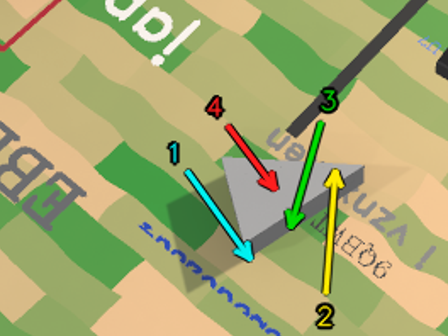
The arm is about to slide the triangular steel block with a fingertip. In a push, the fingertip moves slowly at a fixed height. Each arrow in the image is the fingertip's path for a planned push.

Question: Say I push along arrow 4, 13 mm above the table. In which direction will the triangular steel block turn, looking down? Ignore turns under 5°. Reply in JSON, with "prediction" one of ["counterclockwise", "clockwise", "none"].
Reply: {"prediction": "counterclockwise"}
